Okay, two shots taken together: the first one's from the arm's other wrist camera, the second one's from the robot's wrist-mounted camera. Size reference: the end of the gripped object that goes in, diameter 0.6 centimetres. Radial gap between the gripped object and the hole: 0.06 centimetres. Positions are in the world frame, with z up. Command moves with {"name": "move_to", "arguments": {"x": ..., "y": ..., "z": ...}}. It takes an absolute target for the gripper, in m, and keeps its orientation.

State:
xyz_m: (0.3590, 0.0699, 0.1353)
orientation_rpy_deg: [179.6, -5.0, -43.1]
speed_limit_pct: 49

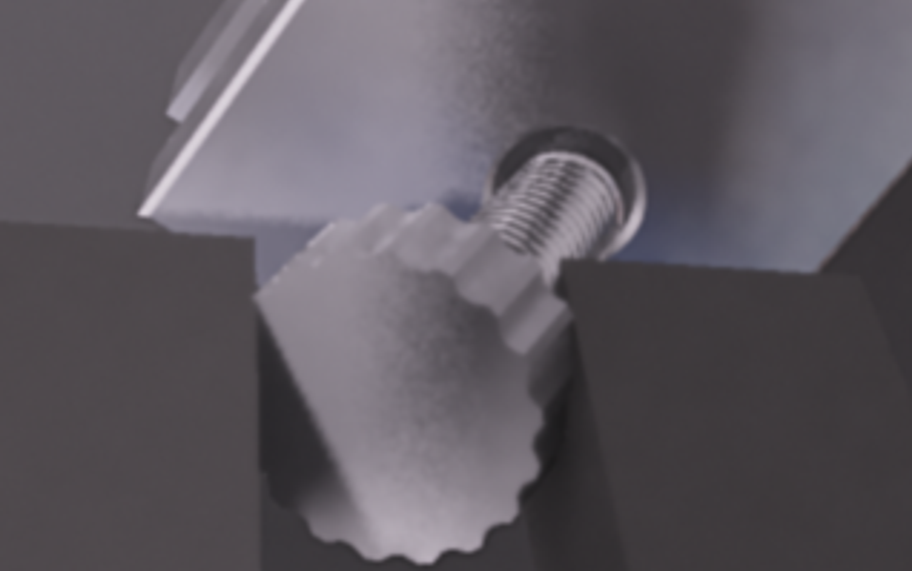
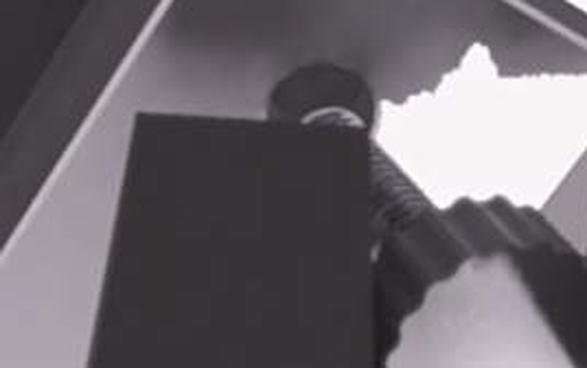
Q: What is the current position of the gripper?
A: (0.3590, 0.0699, 0.1353)
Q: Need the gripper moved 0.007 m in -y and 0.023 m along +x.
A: {"name": "move_to", "arguments": {"x": 0.3820, "y": 0.0629, "z": 0.1353}}
